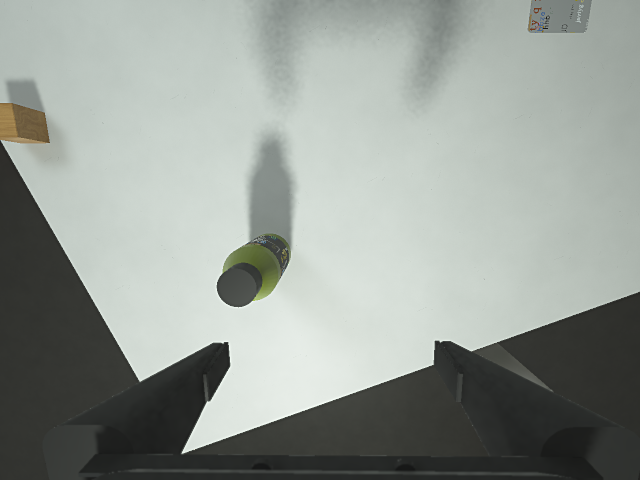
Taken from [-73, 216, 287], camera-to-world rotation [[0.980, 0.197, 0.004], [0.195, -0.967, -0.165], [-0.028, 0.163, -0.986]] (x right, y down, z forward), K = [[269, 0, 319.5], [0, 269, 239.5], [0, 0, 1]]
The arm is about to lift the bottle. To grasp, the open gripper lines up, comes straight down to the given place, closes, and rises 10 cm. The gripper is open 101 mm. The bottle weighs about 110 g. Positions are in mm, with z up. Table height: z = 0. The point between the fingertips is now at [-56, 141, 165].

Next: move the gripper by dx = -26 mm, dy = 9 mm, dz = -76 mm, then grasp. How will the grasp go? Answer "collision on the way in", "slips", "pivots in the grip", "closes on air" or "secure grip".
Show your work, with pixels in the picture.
Open fingertips: [233, 279] and [364, 278]
Their height above the table: 89 mm
Way in: a finger hits the bottle at [221, 298].
Answer: collision on the way in

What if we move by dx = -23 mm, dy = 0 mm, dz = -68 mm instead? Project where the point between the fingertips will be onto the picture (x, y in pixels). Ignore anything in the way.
[299, 294]

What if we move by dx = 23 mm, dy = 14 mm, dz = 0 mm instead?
[383, 336]

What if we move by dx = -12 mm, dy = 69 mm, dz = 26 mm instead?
[338, 215]

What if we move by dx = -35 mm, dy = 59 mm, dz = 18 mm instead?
[274, 227]

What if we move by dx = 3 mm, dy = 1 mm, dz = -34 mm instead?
[335, 320]

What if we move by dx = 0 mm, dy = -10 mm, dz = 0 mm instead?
[325, 370]

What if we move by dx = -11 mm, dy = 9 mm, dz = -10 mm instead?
[314, 321]
